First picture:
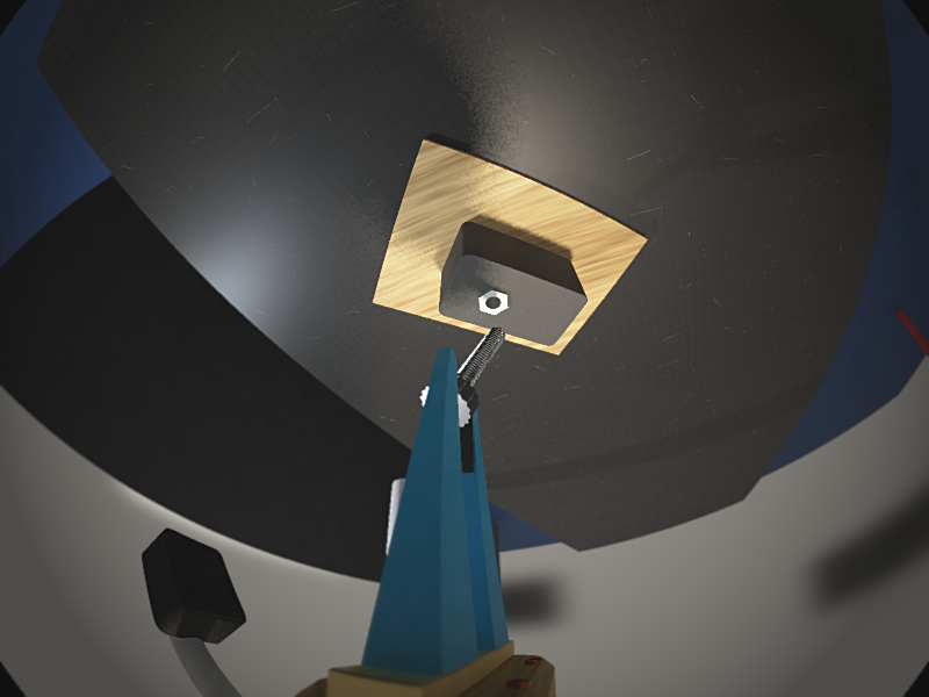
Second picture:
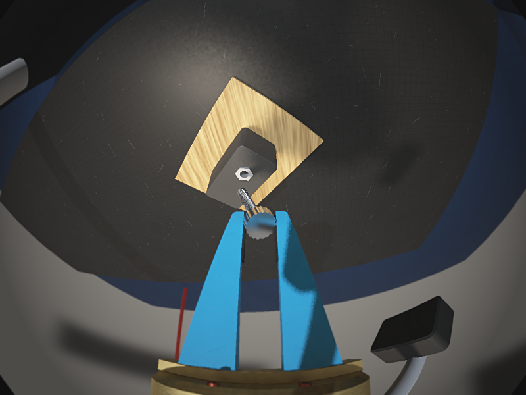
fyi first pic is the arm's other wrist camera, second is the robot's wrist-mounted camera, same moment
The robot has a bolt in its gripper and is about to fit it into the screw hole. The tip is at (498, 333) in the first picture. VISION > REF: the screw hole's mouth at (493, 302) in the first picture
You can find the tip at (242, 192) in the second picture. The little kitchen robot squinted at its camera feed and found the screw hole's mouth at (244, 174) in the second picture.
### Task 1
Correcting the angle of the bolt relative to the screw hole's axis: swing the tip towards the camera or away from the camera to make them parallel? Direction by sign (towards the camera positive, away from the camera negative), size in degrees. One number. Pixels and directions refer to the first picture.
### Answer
16
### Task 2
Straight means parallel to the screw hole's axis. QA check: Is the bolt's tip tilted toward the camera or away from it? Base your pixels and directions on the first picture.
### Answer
The tip is tilted 16° away from the camera.
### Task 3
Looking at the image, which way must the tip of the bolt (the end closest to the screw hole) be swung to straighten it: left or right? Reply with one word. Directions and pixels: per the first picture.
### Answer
left
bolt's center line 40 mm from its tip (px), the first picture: (462, 384)
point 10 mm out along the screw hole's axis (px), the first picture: (494, 315)
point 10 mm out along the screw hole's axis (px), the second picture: (243, 181)
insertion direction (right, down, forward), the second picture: [-0.01, -0.72, 0.69]
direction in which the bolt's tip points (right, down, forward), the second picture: [-0.30, -0.39, 0.87]
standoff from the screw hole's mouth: 22.0 mm
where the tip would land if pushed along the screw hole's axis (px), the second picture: (243, 175)
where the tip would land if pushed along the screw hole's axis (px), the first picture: (494, 303)
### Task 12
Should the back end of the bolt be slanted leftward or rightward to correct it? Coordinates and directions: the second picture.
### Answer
It should be slanted leftward.
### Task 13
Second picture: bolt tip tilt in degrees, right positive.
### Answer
-14
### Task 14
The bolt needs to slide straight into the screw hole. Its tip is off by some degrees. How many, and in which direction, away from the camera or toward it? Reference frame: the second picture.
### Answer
24 degrees, away from the camera.
